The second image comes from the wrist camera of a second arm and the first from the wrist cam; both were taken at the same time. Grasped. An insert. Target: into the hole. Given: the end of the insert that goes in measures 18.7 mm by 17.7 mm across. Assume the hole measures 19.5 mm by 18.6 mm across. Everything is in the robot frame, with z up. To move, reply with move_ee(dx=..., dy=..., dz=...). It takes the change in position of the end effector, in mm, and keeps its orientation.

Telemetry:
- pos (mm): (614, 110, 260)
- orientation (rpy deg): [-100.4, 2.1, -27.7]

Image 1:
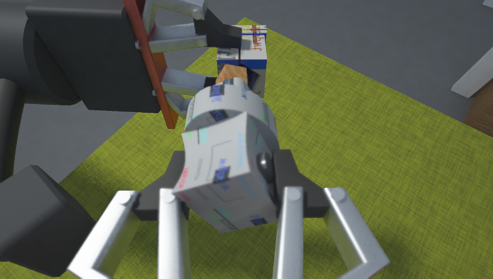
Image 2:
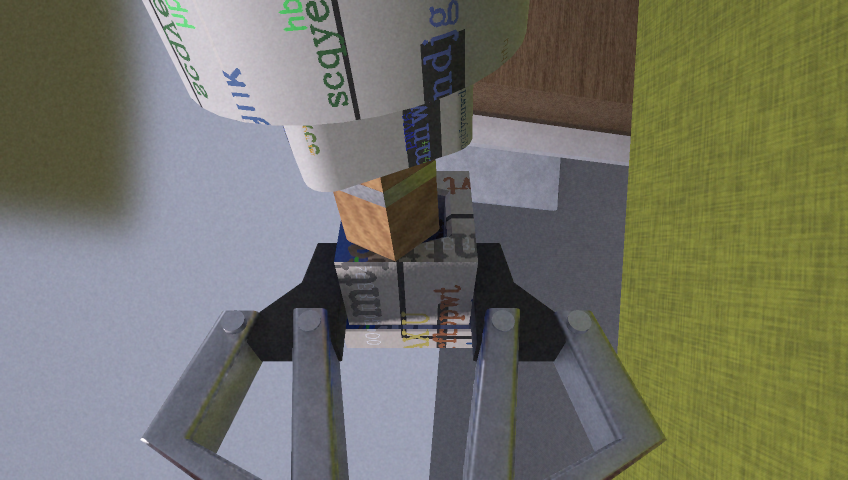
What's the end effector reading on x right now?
614
